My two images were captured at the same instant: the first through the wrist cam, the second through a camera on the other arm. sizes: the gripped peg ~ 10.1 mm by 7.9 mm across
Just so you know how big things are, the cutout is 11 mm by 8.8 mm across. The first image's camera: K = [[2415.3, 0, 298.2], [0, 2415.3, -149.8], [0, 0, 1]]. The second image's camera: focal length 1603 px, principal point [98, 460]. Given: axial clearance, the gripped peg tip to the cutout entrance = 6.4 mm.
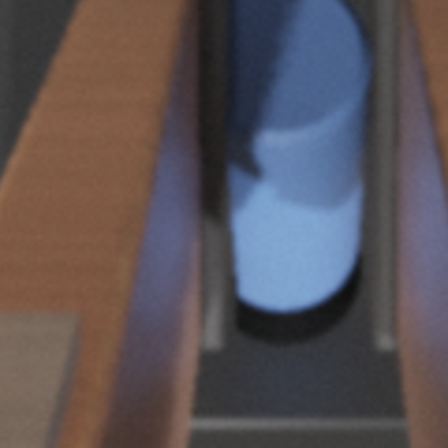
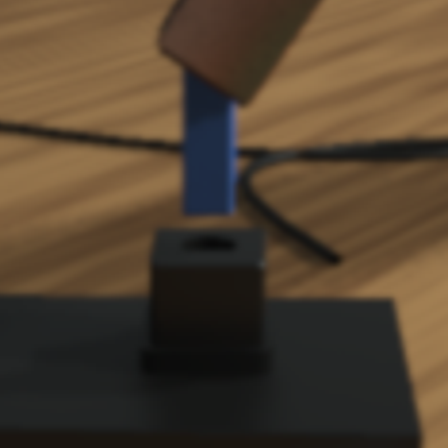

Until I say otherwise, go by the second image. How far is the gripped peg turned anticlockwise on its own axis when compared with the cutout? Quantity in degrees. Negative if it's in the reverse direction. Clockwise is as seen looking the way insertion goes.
0
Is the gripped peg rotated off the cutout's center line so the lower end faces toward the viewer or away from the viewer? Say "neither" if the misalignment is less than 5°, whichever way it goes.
neither
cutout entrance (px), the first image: [283, 267]
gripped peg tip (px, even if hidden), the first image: [283, 237]
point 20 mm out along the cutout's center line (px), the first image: [282, 180]
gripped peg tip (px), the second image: [207, 213]
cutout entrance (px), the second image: [208, 245]
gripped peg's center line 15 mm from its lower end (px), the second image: [208, 135]
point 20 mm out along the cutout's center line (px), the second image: [209, 142]
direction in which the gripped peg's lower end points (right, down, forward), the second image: [0.02, 0.89, 0.45]
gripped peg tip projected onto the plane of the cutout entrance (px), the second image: [207, 245]
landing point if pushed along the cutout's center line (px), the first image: [283, 263]
